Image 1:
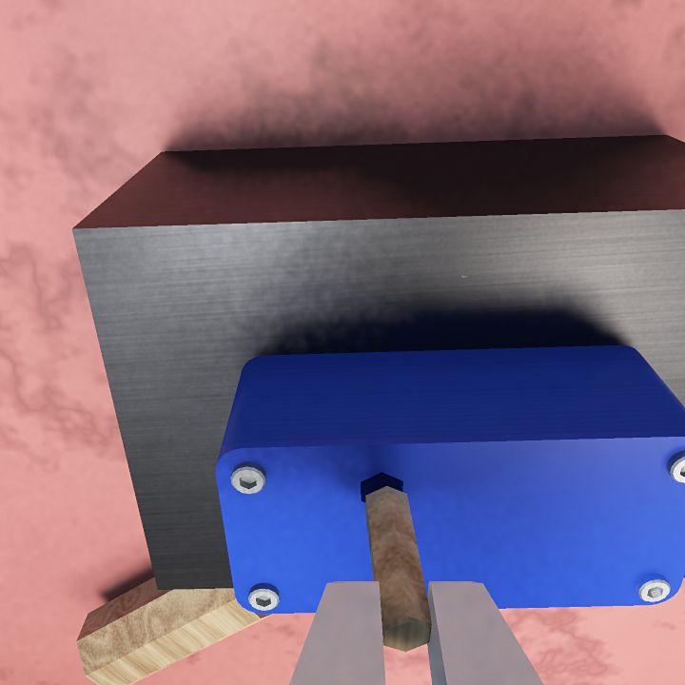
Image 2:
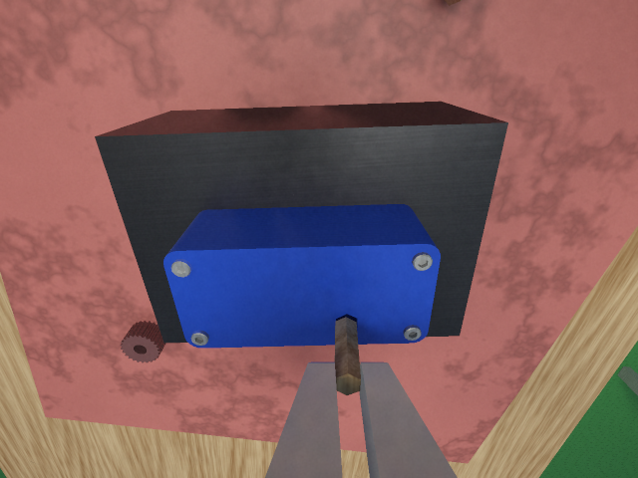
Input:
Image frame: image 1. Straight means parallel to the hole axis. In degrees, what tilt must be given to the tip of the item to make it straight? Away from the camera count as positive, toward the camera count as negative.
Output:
+5°
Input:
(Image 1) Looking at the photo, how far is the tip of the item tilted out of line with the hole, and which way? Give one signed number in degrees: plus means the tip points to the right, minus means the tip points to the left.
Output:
-3°
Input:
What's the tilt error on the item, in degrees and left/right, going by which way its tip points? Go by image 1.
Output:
3° left
